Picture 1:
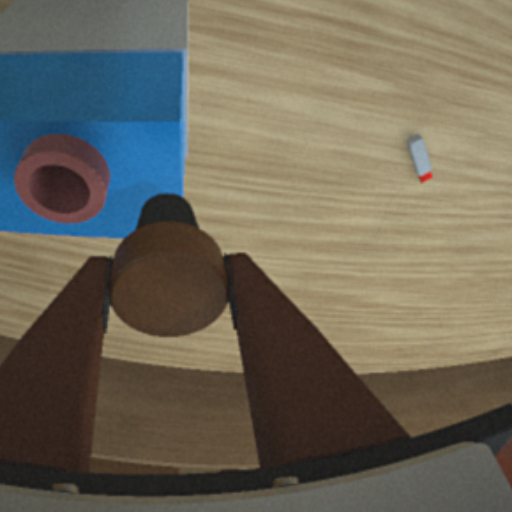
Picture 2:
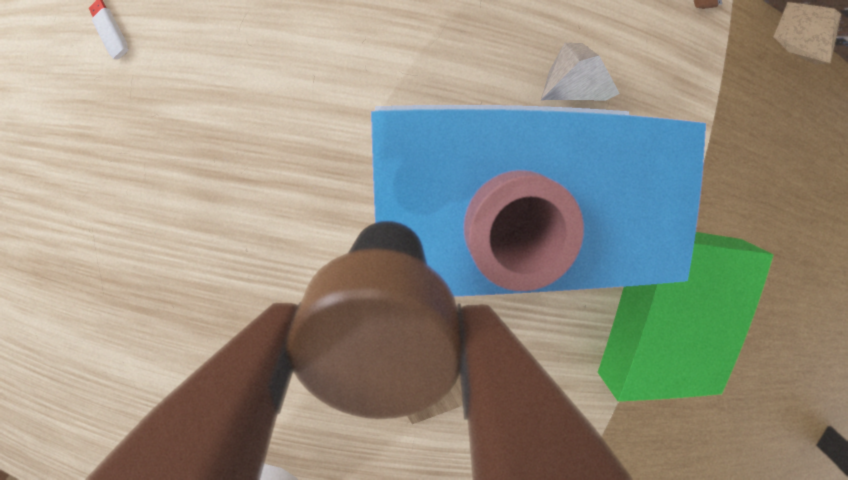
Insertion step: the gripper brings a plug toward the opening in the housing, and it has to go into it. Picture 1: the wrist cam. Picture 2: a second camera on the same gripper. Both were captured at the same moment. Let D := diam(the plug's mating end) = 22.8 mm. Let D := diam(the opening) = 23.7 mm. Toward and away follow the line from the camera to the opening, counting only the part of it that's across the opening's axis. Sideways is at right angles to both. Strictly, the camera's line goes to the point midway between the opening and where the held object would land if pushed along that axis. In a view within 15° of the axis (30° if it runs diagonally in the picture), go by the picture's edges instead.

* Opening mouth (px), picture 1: (58, 190)
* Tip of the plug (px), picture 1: (167, 215)
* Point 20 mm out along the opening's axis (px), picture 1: (45, 227)
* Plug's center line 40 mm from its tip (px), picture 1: (169, 295)
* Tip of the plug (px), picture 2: (388, 252)
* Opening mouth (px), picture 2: (528, 236)
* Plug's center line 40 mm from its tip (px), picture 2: (373, 358)
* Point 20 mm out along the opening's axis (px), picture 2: (550, 258)
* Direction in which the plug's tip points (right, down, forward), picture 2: [0.00, -0.46, 0.89]
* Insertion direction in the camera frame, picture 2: [-0.06, -0.29, 0.96]
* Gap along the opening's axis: 11.7 mm
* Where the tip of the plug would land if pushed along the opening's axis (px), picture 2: (389, 239)
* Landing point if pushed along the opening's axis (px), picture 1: (168, 193)
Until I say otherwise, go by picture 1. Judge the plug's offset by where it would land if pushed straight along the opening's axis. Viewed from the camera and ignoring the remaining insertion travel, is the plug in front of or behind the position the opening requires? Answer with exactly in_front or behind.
in_front
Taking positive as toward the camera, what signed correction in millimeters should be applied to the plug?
-10.1 mm
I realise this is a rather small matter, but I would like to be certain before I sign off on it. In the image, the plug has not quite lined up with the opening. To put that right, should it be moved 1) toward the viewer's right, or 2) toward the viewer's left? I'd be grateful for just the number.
2
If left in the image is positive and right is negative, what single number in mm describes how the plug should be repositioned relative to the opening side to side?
+39.2 mm
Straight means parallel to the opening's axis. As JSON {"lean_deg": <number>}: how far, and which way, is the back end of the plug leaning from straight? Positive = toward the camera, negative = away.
{"lean_deg": 11}
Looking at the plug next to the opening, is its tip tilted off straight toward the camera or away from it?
Its tip is tilted off away from the camera.
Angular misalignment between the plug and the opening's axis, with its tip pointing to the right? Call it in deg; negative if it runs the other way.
-1
